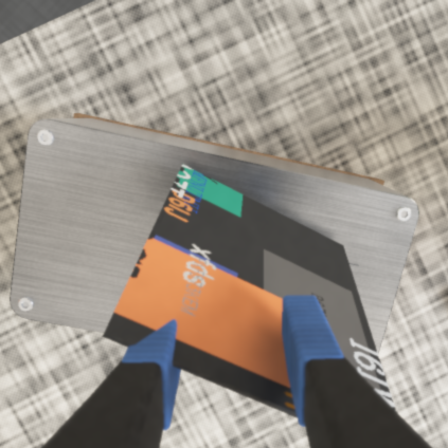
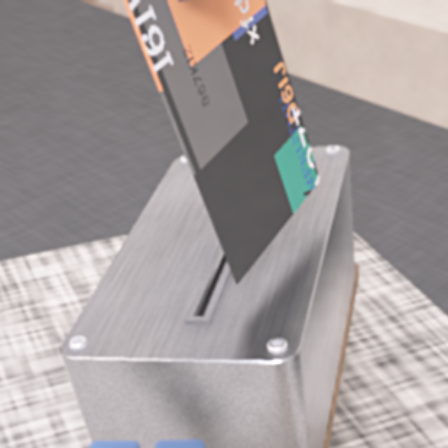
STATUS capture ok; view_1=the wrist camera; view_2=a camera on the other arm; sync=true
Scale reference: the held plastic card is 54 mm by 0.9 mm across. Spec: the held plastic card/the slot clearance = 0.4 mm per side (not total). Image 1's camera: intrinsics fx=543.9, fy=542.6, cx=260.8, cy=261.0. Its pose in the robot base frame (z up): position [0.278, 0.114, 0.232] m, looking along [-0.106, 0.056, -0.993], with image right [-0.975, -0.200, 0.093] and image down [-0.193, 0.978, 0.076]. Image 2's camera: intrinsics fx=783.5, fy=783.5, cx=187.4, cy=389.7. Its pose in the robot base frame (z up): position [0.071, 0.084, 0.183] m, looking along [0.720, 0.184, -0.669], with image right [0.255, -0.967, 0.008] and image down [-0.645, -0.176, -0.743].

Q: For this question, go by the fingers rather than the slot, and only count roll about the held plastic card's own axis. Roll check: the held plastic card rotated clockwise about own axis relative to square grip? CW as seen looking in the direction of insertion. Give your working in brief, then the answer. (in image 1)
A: Across its tip, its midline runs from (186, 167) to (338, 244)
Square in the fingers, that would run from (178, 205) to (351, 208)
So it's rolled about 27° clockwise
=> yes

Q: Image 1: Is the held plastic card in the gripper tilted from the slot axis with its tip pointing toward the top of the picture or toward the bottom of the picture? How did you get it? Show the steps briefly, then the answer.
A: Tip at (265, 207)
50 mm back along its center line: (266, 289)
If it were straight, that would be at (279, 246)
The difference has a component of 44.8 px toward the bottom of the picture
At about 4.56 px/mm, that's 44.8 / 4.56 = 9.8 mm
Its back end leans asin(9.8 / 50) = 11° that way, so its tip points toward the top of the picture
=> up

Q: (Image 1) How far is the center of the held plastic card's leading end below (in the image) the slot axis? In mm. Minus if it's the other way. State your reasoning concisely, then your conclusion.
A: Tip at (265, 207), slot at (266, 258)
Gap along the axis ≈ 6.8 mm
Pushed straight in, it lands at (263, 203)
Its miss has a component of 54.7 px toward the top of the picture
Scale that way ≈ 3.13 px/mm
Offset = 54.7 / 3.13 = 17.5 mm
=> -17.5

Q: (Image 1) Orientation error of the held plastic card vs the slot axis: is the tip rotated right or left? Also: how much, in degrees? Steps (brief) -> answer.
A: Tip at (265, 207)
50 mm back along its center line: (266, 289)
If it were straight, that would be at (279, 246)
The difference has a component of 12.8 px left
At about 4.73 px/mm, that's 12.8 / 4.73 = 2.7 mm
Its back end leans asin(2.7 / 50) = 3° that way, so its tip points right
=> right, 3°

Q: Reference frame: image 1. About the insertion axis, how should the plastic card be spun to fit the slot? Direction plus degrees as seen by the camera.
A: CCW 16°

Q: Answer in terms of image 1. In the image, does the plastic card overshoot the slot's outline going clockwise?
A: Yes.
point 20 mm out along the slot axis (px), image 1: (270, 276)
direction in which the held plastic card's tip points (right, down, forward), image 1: [0.00, -0.44, 0.90]
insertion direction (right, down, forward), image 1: [-0.05, -0.26, 0.96]
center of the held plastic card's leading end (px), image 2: (281, 229)
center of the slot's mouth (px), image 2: (222, 259)
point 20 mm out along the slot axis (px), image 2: (211, 195)
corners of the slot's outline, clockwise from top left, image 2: (239, 214), (244, 214), (202, 313), (196, 313)
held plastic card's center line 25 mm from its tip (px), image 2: (252, 145)
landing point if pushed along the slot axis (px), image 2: (283, 250)

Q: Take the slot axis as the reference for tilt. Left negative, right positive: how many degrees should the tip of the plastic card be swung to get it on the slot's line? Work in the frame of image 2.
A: -11°
